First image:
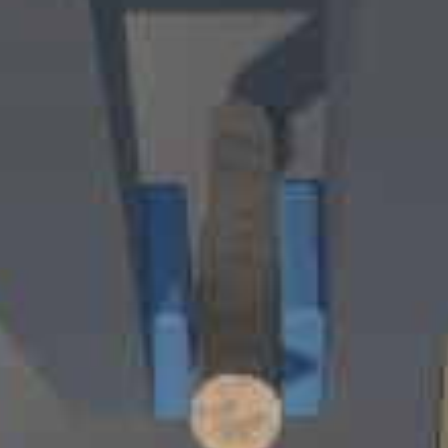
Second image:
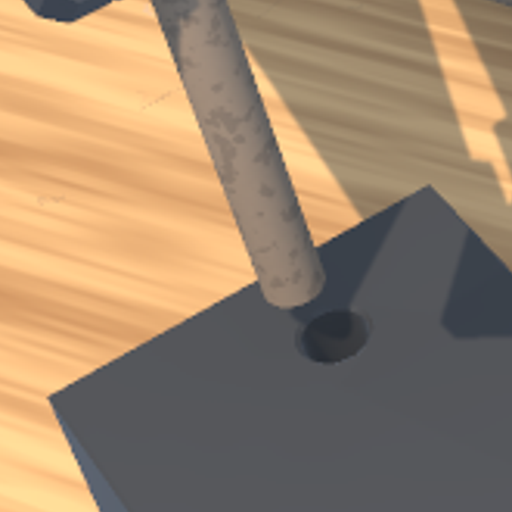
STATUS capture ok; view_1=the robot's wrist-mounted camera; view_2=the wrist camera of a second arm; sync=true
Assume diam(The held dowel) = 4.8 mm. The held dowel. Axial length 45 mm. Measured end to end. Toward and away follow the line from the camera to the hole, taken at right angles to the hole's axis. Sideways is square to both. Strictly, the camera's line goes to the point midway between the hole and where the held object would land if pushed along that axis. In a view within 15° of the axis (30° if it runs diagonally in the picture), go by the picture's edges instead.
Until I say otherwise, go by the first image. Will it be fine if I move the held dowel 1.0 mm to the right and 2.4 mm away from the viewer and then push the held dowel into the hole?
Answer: No. Tilt the held dowel's tail end 4 deg away from the viewer, pivoting on its leading end. Then make that move, and slide it straight in.

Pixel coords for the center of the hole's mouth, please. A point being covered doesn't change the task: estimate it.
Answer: (253, 144)

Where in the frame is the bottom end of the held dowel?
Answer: (238, 134)

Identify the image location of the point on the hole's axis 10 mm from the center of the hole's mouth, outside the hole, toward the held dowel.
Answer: (255, 205)

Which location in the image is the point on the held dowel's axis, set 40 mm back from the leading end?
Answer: (236, 378)

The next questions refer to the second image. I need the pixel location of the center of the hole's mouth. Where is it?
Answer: (334, 333)

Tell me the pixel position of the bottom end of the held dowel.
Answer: (294, 284)

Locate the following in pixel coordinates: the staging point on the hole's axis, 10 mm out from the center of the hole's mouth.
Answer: (306, 244)

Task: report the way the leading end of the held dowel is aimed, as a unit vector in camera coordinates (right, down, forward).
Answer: [0.10, 0.74, 0.67]

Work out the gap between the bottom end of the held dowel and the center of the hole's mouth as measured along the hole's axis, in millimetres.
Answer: 4.4 mm

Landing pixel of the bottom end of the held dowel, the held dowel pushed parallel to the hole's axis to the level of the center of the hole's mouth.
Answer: (306, 321)

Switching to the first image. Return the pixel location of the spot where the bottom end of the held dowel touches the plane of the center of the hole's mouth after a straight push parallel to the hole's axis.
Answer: (238, 109)

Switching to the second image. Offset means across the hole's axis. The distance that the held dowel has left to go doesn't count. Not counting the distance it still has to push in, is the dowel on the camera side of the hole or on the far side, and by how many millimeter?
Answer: On the far side, 2.0 mm.

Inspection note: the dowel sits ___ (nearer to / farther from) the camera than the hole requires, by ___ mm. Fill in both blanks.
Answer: Farther from, 2.0 mm
